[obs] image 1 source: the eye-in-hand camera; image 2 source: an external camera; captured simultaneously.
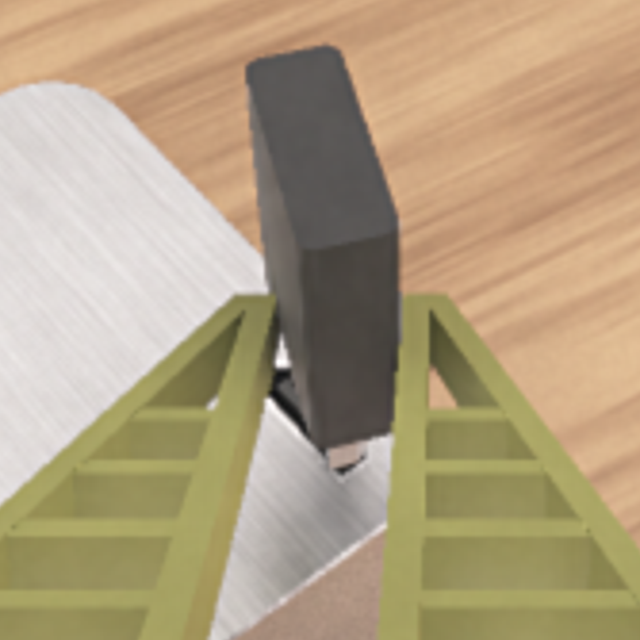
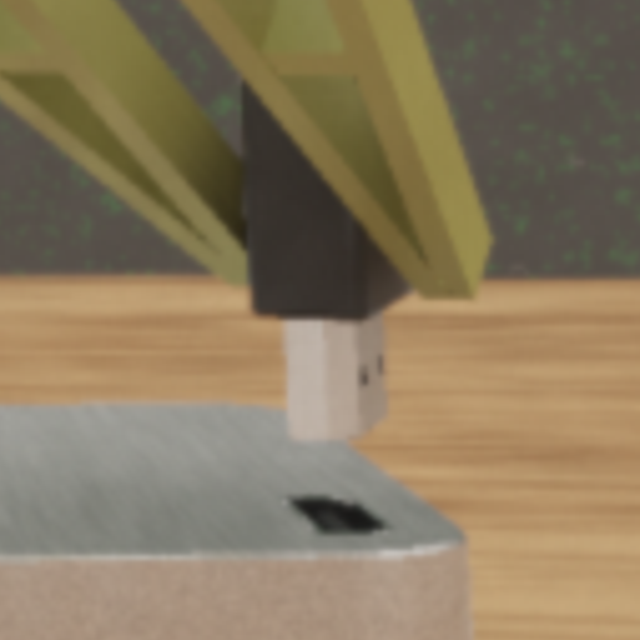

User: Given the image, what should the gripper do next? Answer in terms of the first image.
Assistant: Turn the grasped HDMI plug 24° counterclockwise, as seen from its back end. Shift the grasped HDMI plug 0.20 cm left and 0.32 cm farther from the camera. Then slide it straight in.
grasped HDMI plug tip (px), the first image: (335, 403)
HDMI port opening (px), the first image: (315, 414)
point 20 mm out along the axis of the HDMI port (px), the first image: (305, 298)
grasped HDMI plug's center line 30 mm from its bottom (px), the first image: (324, 213)
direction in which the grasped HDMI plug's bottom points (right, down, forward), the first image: [-0.01, 0.63, 0.78]
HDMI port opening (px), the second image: (338, 515)
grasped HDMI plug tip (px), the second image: (342, 428)
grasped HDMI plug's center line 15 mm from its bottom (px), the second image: (334, 220)
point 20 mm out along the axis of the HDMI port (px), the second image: (325, 241)
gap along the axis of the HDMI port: 0.69 cm
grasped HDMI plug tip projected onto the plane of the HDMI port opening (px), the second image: (346, 525)
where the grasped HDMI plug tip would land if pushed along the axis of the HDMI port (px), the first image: (338, 440)
